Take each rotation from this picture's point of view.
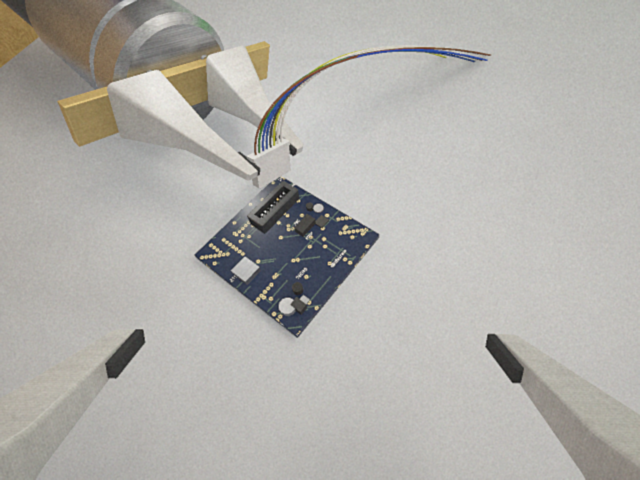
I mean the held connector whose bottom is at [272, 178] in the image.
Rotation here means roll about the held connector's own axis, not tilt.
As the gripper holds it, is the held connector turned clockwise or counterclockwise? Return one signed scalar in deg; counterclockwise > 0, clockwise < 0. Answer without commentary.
0
